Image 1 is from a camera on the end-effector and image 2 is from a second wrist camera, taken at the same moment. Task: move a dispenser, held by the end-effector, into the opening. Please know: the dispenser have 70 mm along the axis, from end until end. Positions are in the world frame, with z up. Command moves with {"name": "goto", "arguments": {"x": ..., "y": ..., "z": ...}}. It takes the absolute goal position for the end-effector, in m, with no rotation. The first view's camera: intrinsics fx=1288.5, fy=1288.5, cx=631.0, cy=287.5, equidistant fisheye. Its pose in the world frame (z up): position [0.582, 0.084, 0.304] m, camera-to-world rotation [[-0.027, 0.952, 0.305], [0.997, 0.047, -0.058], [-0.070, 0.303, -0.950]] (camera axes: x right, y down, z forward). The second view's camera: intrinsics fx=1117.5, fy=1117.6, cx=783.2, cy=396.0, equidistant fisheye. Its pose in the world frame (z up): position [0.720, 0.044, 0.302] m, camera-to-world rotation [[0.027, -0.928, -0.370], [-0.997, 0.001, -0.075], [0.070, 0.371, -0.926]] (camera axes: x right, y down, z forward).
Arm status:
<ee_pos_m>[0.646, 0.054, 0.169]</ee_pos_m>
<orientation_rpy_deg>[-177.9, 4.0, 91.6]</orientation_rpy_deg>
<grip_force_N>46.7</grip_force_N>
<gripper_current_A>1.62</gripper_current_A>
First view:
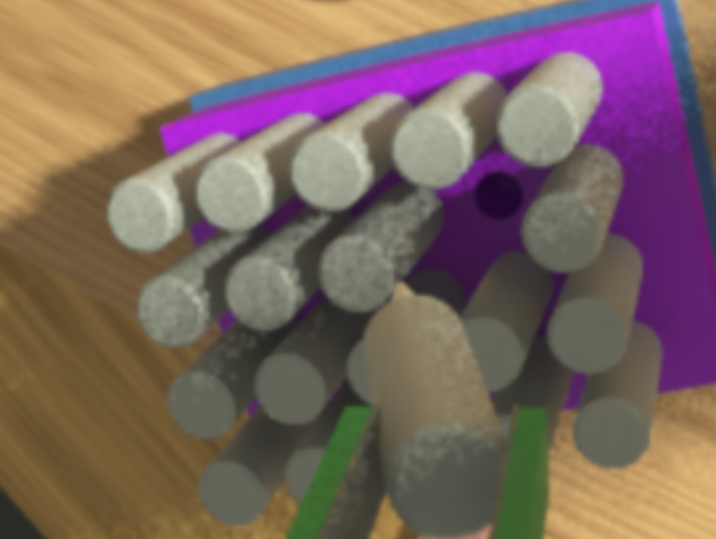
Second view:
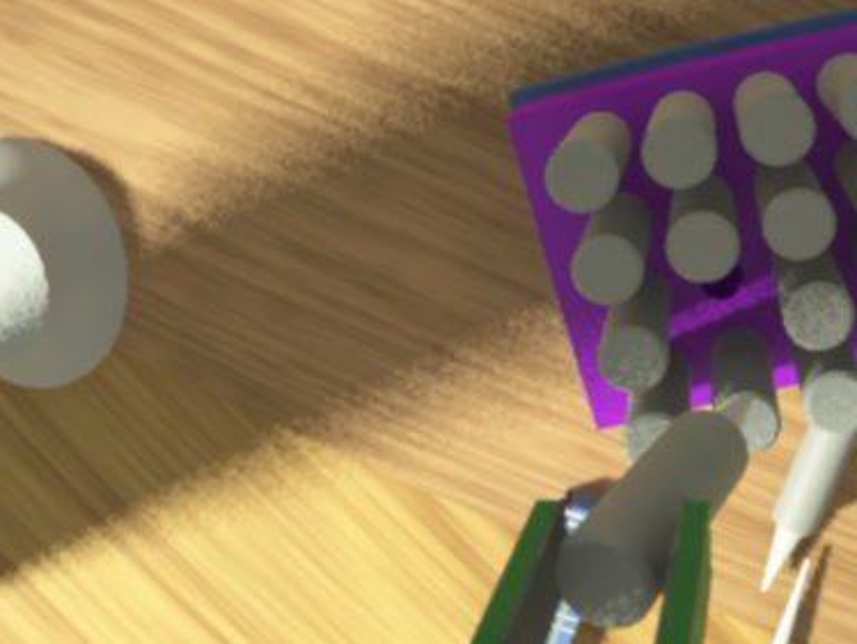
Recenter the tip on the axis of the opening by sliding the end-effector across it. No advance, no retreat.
{"name": "goto", "arguments": {"x": 0.648, "y": 0.058, "z": 0.169}}
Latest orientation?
[-177.9, 4.0, 91.6]
